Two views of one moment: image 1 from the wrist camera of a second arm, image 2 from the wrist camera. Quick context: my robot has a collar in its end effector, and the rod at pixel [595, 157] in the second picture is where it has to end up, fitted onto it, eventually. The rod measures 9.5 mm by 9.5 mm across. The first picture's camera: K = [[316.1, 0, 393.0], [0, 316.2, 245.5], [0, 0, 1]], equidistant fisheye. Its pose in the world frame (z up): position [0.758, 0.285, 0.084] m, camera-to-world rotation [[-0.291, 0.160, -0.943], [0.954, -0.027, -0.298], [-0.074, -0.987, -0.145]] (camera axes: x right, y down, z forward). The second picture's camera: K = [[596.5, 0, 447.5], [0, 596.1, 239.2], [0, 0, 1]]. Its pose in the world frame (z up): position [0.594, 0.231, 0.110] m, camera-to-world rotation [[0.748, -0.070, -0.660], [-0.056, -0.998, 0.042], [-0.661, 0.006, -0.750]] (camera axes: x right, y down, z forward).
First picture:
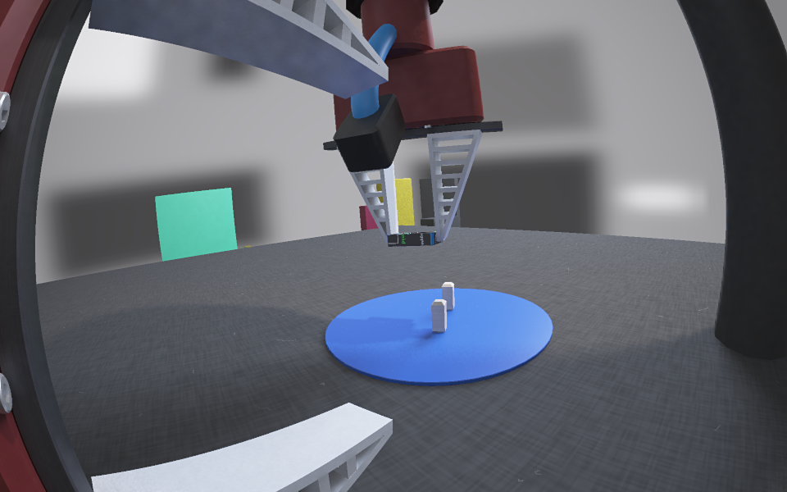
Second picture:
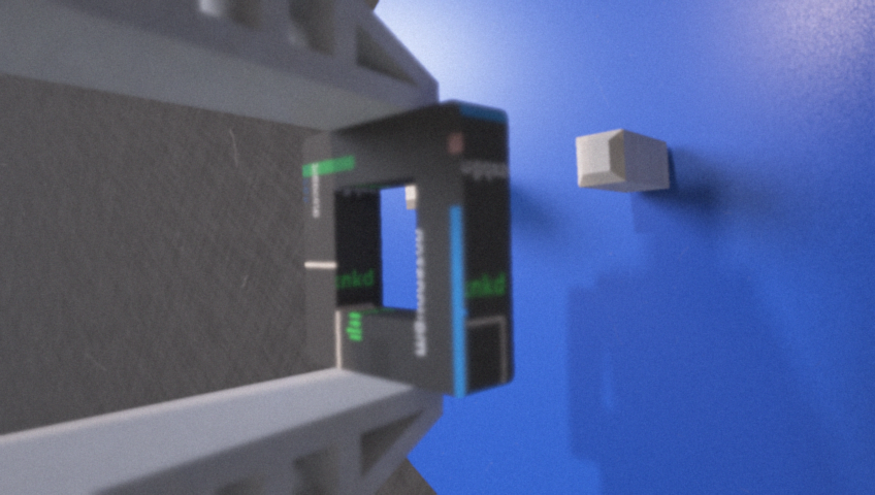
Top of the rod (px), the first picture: x=438, y=300
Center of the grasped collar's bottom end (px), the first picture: x=416, y=244
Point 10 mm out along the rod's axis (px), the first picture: x=438, y=287
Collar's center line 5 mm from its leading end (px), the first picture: x=416, y=237
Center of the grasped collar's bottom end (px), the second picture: x=420, y=247
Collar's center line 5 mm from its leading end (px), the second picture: x=392, y=248
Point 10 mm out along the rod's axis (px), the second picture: x=567, y=152
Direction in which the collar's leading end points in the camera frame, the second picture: [0.72, -0.02, 0.70]
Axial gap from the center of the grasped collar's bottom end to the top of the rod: 40.6 mm
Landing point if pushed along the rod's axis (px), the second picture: x=570, y=244
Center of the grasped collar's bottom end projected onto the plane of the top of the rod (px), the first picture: x=419, y=297
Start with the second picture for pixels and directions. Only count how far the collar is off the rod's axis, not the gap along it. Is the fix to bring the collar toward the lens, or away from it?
Toward the lens, 3.2 mm.
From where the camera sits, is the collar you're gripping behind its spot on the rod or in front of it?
Behind
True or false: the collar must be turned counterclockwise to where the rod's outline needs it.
True
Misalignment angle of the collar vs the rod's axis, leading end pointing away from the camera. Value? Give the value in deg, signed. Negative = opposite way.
-4.3
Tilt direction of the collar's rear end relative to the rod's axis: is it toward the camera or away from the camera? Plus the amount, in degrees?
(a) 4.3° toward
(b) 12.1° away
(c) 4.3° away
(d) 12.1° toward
c
